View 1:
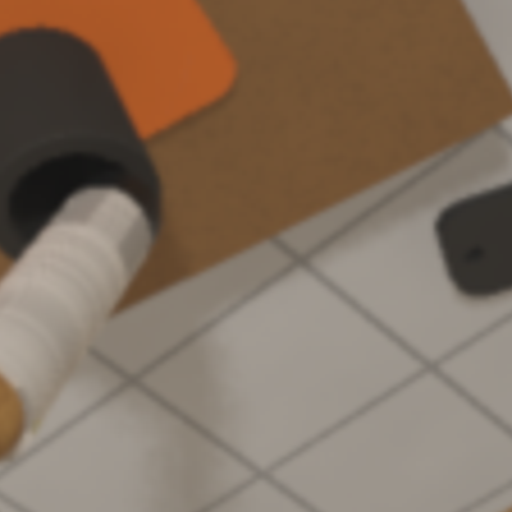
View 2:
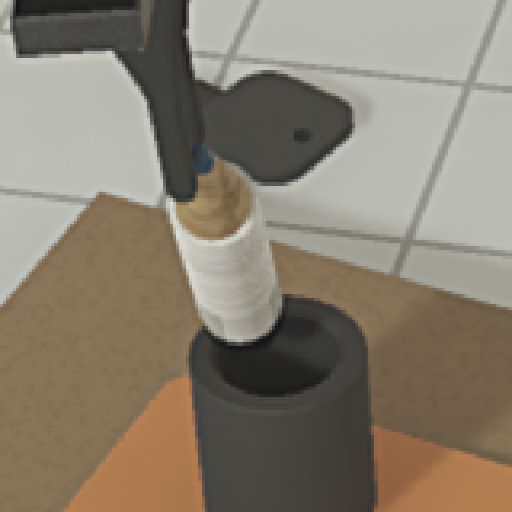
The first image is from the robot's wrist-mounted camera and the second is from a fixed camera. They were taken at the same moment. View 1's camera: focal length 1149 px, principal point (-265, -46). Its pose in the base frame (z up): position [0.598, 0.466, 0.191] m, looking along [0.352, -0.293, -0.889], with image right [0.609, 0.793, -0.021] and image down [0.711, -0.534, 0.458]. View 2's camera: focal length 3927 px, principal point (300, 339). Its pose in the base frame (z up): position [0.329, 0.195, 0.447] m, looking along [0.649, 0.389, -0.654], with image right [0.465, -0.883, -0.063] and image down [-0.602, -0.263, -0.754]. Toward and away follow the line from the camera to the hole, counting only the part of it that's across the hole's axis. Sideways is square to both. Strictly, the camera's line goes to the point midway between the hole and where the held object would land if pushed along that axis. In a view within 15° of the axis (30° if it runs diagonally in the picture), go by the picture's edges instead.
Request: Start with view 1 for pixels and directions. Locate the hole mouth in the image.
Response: (72, 206)
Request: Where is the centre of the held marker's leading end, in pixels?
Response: (120, 209)
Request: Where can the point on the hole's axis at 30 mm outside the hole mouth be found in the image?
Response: (126, 354)
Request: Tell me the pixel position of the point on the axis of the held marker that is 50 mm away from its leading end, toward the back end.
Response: (13, 356)
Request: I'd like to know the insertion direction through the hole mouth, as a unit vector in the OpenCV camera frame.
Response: [0.02, -0.46, 0.89]
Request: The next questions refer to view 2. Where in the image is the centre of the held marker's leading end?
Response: (243, 316)
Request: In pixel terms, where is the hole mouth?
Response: (277, 351)
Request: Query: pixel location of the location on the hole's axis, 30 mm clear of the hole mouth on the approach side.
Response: (263, 201)
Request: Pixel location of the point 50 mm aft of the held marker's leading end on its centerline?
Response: (219, 227)
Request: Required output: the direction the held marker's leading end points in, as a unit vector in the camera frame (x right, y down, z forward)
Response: [0.06, 0.25, 0.97]
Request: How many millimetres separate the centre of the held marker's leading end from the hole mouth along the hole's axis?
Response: 3.7 mm
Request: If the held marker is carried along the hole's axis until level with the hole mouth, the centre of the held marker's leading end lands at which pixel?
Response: (245, 334)
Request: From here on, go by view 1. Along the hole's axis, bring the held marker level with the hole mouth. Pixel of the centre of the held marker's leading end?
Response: (114, 193)
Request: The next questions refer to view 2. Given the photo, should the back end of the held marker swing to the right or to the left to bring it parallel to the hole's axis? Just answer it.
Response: right
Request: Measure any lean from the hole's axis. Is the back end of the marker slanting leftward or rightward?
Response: It slants leftward.
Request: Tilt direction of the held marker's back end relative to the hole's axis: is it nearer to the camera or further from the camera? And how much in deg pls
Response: nearer, 35 degrees
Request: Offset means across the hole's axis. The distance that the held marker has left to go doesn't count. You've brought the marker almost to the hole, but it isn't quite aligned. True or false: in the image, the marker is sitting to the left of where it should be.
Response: True
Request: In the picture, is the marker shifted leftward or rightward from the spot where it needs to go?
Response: It's shifted leftward.
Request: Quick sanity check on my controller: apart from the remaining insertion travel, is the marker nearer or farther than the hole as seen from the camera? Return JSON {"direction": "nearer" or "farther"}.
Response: {"direction": "farther"}
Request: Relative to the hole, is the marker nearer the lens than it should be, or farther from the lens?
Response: Farther
